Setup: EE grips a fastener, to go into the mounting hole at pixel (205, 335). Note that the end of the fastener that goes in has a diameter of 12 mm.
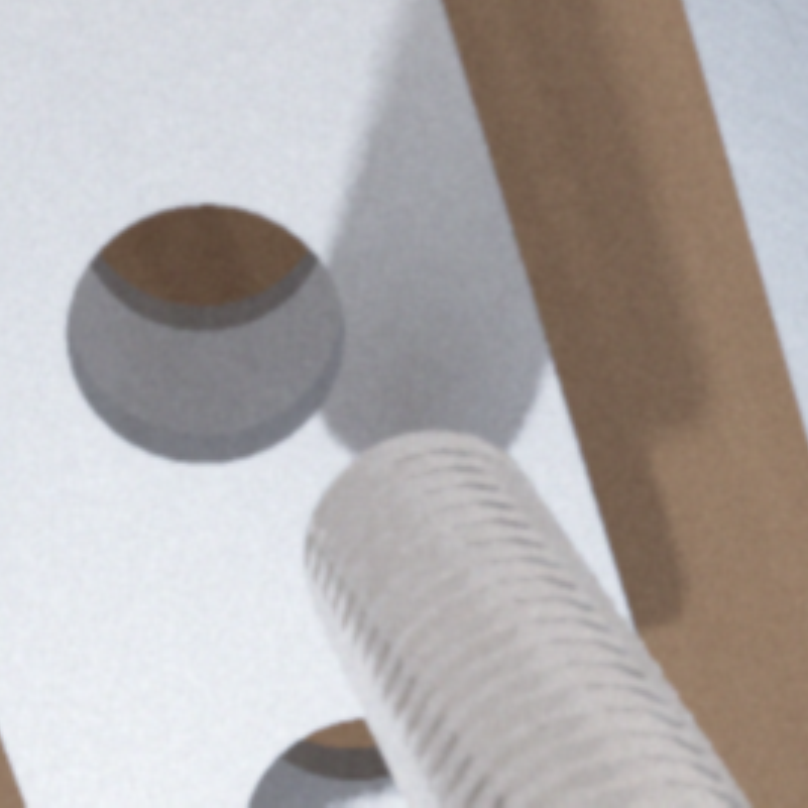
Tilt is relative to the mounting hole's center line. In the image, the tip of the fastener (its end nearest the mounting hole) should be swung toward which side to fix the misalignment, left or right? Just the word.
right
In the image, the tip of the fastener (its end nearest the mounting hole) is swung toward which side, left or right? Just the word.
left
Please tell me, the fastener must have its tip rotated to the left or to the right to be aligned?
To the right.
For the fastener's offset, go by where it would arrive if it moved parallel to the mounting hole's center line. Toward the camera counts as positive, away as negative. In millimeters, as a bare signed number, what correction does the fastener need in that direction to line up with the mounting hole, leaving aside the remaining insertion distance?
9
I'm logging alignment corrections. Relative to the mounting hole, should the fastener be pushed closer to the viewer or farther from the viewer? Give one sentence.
It should be pushed closer to the viewer.
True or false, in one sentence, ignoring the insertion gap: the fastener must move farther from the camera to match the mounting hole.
False, it must not move farther from the camera.
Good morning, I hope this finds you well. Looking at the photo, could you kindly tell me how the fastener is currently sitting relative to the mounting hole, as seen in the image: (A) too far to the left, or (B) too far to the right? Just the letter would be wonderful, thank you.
B
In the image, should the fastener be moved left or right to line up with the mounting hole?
Left
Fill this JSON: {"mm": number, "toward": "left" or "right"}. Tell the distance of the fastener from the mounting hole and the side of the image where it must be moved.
{"mm": 9, "toward": "left"}
